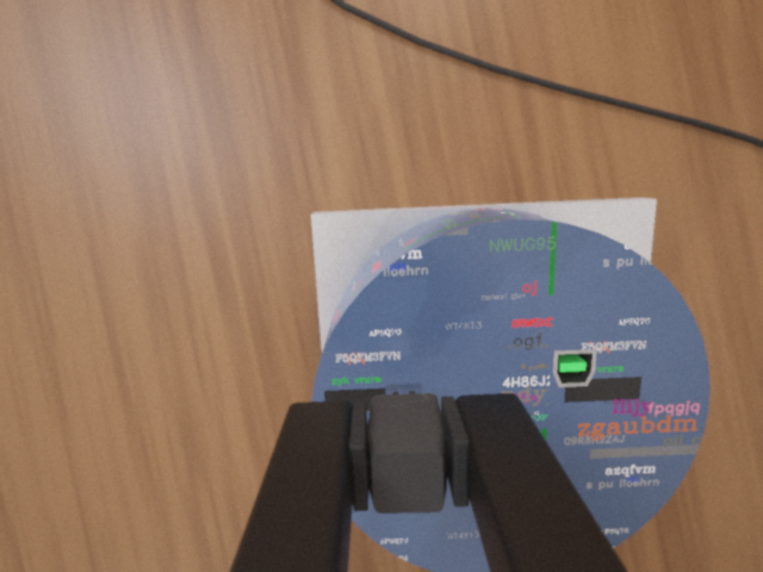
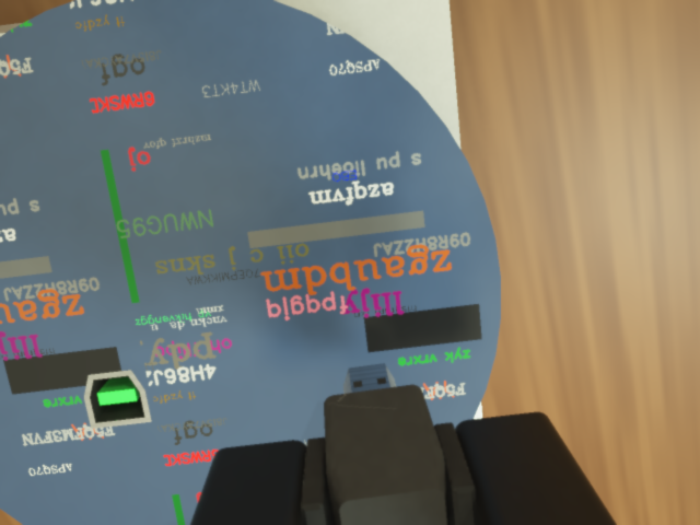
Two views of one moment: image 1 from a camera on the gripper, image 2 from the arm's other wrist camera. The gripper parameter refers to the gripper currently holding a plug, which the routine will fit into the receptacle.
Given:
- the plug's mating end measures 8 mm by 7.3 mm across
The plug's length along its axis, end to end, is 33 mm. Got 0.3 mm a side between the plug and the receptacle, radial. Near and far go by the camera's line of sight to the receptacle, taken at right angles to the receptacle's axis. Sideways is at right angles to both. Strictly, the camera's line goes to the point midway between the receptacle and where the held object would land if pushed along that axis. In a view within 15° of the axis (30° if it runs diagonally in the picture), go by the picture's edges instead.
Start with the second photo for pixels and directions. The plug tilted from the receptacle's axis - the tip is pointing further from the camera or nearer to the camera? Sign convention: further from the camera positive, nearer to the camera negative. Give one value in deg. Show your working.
Tip at (369, 385)
30 mm back along its center line: (392, 513)
If it were straight, that would be at (379, 497)
The difference has a component of 12.7 px further from the camera
At about 8.02 px/mm, that's 12.7 / 8.02 = 1.6 mm
Its rear end leans asin(1.6 / 30) = 3° that way, so its tip points nearer to the camera
So: -3
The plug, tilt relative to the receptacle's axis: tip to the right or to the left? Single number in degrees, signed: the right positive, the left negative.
-4
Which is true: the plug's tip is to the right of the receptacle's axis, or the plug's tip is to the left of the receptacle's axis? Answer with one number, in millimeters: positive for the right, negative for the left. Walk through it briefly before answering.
Tip at (369, 385), receptacle at (115, 399)
Gap along the axis ≈ 9.2 mm
Pushed straight in, it lands at (366, 363)
Its miss has a component of 225.1 px to the right
Scale that way ≈ 5.93 px/mm
Offset = 225.1 / 5.93 = 38.0 mm
So: 38.0
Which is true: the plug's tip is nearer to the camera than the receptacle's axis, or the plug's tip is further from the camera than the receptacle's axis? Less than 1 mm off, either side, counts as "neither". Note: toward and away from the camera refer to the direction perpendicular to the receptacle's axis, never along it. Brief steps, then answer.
The second photo: tip at (369, 385), receptacle at (115, 399)
The first photo: tip at (403, 398), receptacle at (574, 368)
Let g be the gap along the axis, d the offset away from the second photo's camera, and s the offset to the right in the second photo
s ≈ 37.9 mm
In the second photo it looks -22.0 mm out along the axis: 0.51 g + 0.82 d - 0.26 s = -22.0
In the first photo it looks -19.1 mm out along the axis: 0.54 g - 0.28 d - 0.79 s = -19.1
Solving: g = 9.4 mm, d = -20.6 mm
So: nearer
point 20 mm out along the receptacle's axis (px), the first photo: (614, 408)
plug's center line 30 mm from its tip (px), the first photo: (407, 471)
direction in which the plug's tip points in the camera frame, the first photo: [0.03, -0.16, 0.99]
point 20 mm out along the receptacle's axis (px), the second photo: (69, 460)
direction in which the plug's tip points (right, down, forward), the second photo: [-0.06, -0.31, 0.95]
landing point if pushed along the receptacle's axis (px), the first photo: (401, 380)
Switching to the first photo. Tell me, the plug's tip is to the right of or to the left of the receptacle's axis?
left
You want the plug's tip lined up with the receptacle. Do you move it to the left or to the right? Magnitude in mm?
right, 39.0 mm
